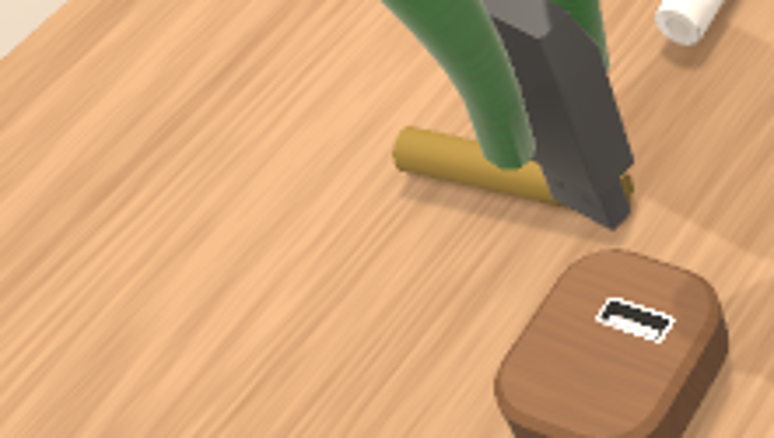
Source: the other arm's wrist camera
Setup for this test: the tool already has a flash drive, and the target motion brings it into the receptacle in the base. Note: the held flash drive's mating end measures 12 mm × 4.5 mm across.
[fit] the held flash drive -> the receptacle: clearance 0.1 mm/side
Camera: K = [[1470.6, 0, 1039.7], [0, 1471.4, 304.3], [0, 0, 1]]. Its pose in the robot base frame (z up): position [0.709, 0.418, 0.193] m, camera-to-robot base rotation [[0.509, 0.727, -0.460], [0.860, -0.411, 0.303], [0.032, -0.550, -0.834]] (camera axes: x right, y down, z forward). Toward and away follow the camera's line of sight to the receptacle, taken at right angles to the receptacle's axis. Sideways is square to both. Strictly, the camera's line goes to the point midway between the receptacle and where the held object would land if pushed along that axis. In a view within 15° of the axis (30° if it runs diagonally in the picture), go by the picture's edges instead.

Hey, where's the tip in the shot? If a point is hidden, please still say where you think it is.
(592, 205)
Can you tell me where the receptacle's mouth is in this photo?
(635, 319)
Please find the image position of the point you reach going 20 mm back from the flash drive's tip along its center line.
(560, 120)
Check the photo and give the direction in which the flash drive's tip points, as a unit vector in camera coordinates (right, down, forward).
[-0.03, 0.55, 0.83]
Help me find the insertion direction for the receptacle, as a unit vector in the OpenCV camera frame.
[-0.03, 0.55, 0.83]
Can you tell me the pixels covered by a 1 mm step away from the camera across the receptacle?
4.6
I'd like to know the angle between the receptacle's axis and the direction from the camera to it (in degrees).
35.1
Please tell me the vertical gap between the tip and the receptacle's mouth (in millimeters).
40.4
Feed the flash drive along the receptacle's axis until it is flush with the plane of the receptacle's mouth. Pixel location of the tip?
(643, 344)
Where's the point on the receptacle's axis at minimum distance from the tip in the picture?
(583, 178)
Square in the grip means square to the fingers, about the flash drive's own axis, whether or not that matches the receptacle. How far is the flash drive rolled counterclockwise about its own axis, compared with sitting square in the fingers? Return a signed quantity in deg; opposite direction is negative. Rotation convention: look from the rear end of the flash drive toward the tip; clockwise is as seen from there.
0.1
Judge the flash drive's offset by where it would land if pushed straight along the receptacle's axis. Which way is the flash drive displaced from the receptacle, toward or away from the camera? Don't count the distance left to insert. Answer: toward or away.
toward
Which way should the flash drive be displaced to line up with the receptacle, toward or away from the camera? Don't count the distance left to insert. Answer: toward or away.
away
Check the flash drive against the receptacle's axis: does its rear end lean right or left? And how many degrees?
0.0°
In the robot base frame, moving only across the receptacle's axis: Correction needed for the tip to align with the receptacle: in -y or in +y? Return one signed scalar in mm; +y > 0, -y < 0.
0.8
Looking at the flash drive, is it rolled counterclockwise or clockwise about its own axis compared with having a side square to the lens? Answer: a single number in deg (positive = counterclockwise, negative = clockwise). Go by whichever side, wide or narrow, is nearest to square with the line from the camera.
34.3
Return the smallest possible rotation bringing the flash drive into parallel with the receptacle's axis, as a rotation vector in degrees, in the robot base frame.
[0, 0, 0]
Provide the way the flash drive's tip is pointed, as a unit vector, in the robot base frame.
[0.00, 0.00, -1.00]
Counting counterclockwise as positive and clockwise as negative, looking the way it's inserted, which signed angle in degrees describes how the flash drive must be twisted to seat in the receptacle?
10.6°
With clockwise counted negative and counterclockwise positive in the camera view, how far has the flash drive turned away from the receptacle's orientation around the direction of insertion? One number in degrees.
-10.6°
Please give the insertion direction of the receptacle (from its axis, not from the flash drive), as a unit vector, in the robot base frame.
[0.00, 0.00, -1.00]
